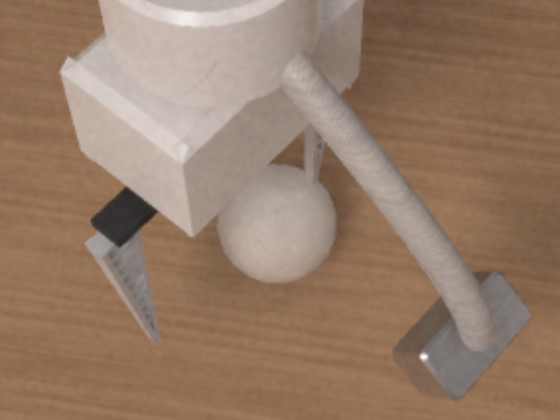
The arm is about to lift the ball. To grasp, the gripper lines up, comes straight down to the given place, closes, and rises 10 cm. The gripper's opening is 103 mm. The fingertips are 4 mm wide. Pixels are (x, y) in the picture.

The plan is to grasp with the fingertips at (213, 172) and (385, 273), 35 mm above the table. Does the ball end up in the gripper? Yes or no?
Yes
